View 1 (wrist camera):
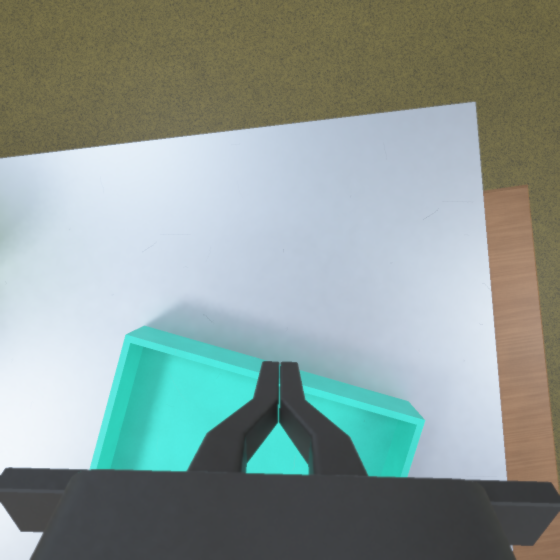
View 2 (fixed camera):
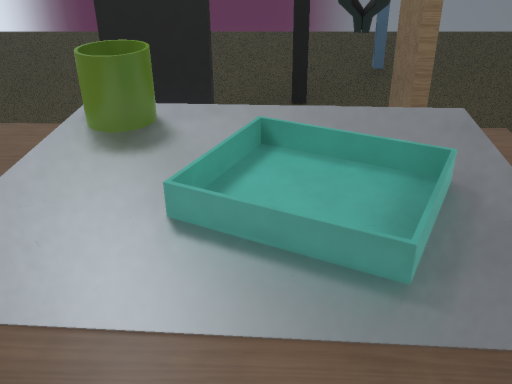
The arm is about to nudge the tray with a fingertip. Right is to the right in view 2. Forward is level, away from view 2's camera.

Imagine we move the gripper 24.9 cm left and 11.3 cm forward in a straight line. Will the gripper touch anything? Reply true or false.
false
